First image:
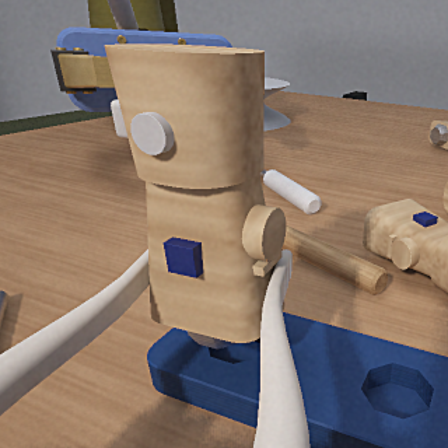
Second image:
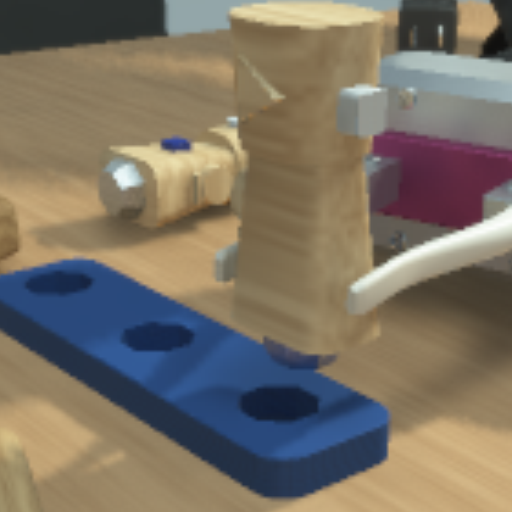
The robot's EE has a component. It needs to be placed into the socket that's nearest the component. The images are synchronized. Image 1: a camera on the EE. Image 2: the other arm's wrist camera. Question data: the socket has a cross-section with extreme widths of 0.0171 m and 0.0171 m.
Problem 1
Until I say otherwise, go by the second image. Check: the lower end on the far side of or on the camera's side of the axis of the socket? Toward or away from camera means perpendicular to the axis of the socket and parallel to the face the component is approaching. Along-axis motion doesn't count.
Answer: far side
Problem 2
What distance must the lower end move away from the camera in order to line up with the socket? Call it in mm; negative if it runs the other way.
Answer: -4.5
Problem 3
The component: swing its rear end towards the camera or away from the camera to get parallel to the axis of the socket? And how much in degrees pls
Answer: 0°
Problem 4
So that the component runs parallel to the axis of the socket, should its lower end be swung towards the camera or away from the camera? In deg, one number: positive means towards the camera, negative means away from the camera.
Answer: 0
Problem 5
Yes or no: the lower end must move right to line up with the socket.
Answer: no
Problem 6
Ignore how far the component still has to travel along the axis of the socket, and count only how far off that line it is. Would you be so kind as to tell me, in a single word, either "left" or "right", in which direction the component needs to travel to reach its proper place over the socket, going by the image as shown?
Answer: left
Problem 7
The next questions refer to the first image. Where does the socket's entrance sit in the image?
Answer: (239, 340)
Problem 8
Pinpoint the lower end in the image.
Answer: (222, 331)
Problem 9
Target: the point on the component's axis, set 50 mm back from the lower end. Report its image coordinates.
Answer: (199, 134)
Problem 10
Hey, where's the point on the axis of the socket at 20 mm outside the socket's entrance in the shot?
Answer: (234, 280)
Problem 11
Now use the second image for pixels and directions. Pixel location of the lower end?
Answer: (303, 357)
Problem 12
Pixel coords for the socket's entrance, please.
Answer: (278, 403)
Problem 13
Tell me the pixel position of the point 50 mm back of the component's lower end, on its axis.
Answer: (305, 106)
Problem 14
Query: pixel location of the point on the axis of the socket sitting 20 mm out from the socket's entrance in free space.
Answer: (277, 313)
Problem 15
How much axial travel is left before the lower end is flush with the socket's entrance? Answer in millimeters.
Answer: 8.5 mm
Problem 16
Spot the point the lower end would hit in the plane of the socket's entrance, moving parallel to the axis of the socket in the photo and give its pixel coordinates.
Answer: (303, 393)
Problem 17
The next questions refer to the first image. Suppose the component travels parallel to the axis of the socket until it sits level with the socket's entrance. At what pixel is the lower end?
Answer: (225, 356)
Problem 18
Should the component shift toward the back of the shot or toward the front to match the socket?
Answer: Toward the back
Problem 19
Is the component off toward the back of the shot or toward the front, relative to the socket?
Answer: Toward the front
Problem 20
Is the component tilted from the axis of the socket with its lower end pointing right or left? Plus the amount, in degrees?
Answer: 0°
